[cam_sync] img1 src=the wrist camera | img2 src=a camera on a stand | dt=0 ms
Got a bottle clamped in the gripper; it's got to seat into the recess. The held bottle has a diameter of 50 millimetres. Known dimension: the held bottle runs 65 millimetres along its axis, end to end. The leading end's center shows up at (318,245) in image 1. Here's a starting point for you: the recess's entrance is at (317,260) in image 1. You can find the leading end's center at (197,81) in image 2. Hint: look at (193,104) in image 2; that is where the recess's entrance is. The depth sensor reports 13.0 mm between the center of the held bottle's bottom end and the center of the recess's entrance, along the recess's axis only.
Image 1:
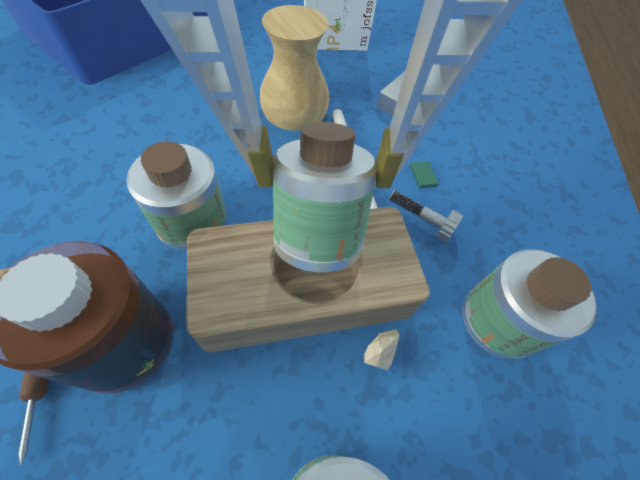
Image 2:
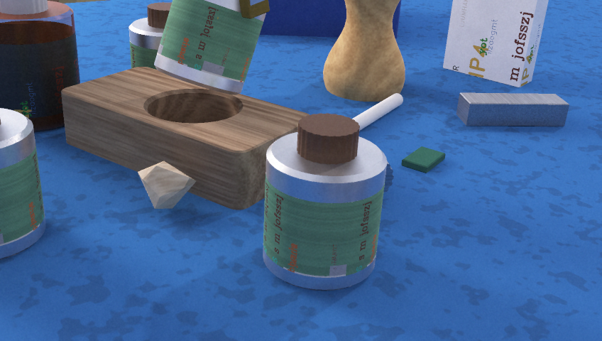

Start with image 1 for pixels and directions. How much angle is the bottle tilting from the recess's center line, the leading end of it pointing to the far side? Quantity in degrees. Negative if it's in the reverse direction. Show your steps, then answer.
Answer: Leading end at (318,245)
50 mm back along its center line: (325,162)
If it were straight, that would be at (325,187)
The difference has a component of 30.5 px to the far side
At about 1.64 px/mm, that's 30.5 / 1.64 = 18.6 mm
Its top leans asin(18.6 / 50) = 22° that way, so its leading end points to the near side
Answer: -22
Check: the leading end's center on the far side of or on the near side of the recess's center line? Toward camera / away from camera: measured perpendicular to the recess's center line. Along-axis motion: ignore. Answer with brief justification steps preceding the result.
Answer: Image 1: leading end at (318,245), recess at (317,260)
Image 2: leading end at (197,81), recess at (193,104)
Let g be the gap along the axis, d the offset away from image 1's camera, and s the offset to the right in image 1
s ≈ -0.4 mm
In image 1 it looks 8.4 mm out along the axis: 0.47 g + 0.88 d = 8.4
In image 2 it looks 12.8 mm out along the axis: 0.94 g + 0.18 d - 0.3 s = 12.8
Solving: g = 13.0 mm, d = 2.6 mm
Answer: Far side
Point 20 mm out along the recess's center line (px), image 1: (319,242)
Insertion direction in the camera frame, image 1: [-0.07, 0.52, 0.85]
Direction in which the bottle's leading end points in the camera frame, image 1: [-0.07, 0.80, 0.60]
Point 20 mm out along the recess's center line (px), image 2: (193,70)
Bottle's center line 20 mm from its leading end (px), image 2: (207,46)
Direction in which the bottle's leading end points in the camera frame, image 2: [-0.32, 0.93, 0.16]
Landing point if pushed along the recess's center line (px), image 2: (197,103)
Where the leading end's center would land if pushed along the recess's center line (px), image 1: (316,256)
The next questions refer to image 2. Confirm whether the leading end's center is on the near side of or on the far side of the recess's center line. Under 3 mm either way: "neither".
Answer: neither
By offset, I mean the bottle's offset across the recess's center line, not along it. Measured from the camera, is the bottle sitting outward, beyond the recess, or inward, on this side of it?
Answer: Outward
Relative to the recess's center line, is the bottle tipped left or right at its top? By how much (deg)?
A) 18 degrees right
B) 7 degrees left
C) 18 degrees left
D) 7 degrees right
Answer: A
